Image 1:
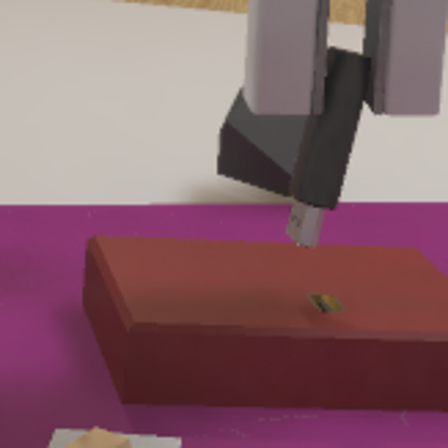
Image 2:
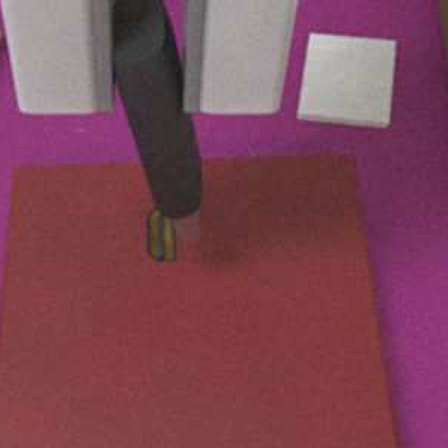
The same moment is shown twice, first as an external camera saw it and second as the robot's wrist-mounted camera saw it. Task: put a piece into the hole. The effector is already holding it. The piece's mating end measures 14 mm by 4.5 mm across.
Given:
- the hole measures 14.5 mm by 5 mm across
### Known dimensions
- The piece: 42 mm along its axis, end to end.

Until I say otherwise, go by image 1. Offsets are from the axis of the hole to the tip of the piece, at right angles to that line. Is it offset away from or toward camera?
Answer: Away
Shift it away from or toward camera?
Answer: Toward
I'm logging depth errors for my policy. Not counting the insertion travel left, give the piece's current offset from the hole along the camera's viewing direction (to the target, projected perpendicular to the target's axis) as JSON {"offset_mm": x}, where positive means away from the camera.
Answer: {"offset_mm": 4.3}
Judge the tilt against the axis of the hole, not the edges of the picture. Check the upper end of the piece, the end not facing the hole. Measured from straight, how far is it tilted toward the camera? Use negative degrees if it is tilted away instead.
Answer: -5°
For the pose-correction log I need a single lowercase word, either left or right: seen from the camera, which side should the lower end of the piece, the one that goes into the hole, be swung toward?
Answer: right
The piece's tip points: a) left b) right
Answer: a
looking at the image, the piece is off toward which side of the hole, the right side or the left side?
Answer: the left side
